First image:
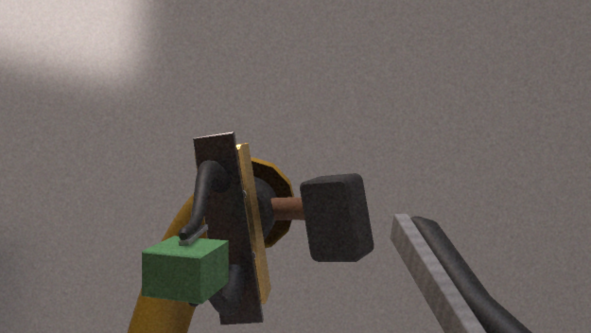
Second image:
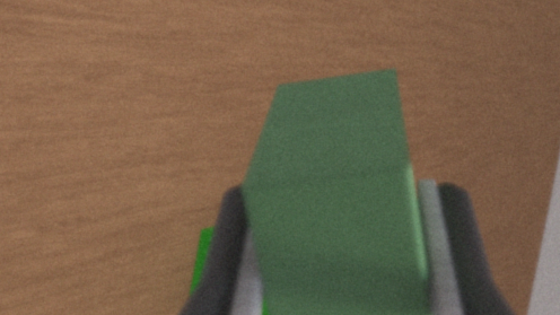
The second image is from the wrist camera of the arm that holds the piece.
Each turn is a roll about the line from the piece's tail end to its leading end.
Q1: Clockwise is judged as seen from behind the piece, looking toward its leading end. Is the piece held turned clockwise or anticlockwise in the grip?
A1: anticlockwise
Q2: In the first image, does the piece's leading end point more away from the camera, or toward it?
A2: toward
